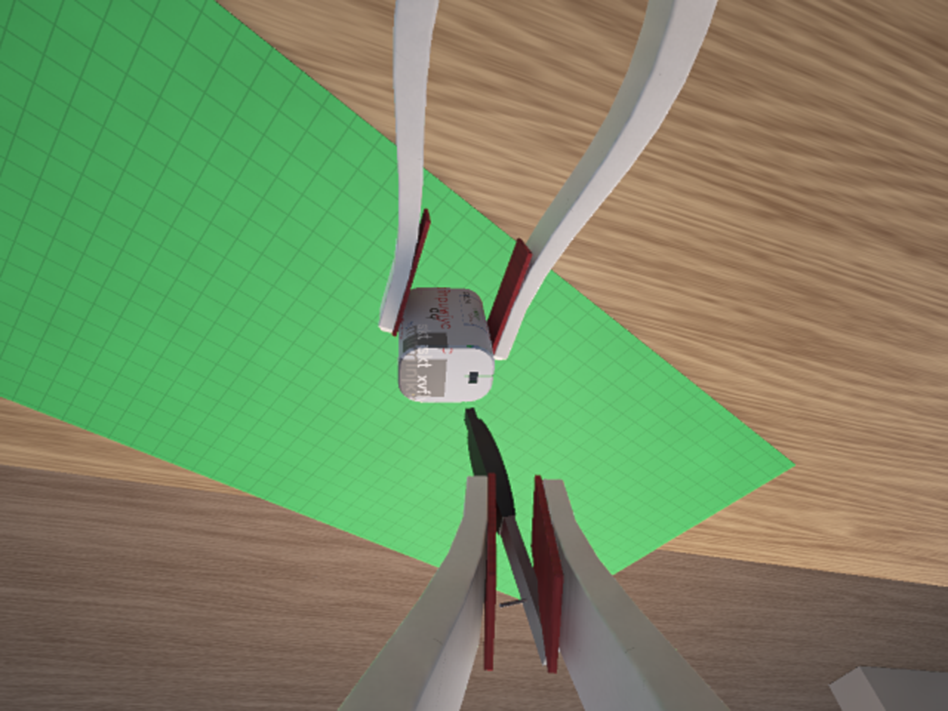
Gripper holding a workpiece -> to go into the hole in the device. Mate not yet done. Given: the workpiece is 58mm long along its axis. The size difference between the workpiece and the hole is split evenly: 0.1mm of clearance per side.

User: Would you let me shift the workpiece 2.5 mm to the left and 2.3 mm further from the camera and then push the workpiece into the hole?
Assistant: Not yet. That move goes the wrong way. Swing the workpiece's rear end 8° to the left, pivoting on its tip. Move the workpiece 2.5 mm to the right and 2.3 mm further from the camera. Then guide it straight in.
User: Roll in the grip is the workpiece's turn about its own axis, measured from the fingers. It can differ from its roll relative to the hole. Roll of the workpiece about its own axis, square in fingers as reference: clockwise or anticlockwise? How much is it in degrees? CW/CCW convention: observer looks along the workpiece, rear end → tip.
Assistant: Unclear from this view: probably between 20° clockwise and 11° anticlockwise. I'd look again from closer, or from another side.
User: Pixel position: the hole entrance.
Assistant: x=473, y=377
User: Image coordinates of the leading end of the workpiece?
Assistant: x=468, y=413
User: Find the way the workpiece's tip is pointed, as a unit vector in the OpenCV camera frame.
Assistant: [-0.25, -0.60, 0.76]
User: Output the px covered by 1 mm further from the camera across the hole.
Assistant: 2.8
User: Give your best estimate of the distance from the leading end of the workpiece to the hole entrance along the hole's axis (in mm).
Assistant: 15.9
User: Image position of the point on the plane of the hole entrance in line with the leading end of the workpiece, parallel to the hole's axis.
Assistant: x=463, y=372
